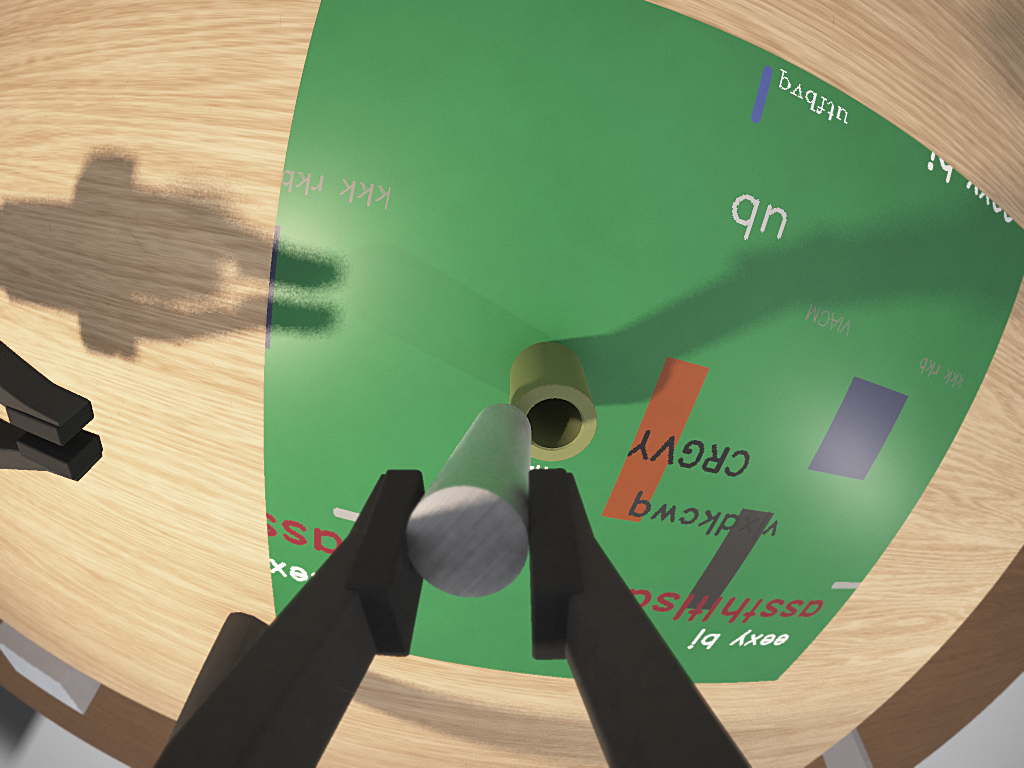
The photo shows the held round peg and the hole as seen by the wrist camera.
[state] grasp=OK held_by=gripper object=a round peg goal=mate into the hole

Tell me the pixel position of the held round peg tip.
[501, 432]
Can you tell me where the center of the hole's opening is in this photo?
[553, 424]
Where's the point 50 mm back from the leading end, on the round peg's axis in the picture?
[490, 467]
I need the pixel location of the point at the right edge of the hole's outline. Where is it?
[582, 423]
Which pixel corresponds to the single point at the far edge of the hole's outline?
[554, 449]
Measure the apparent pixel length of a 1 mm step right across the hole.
2.6
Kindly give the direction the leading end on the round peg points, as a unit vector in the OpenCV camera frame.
[0.04, -0.09, 1.00]
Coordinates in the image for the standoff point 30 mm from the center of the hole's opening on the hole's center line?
[559, 468]
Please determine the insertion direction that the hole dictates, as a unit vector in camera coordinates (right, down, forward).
[0.00, -0.41, 0.91]
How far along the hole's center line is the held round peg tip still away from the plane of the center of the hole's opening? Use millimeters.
7 mm
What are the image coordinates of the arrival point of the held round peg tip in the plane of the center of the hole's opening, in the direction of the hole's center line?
[502, 423]
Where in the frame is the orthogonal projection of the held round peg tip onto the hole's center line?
[554, 433]
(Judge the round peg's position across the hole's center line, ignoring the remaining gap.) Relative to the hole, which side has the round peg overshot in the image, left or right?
Left
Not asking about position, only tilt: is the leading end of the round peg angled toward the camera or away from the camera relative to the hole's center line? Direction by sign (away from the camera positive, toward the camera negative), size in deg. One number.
19
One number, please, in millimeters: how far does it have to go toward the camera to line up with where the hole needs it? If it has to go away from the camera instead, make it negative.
-2 mm
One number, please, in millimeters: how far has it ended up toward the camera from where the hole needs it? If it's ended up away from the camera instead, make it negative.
+2 mm
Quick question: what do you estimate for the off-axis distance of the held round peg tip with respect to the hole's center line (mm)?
20 mm
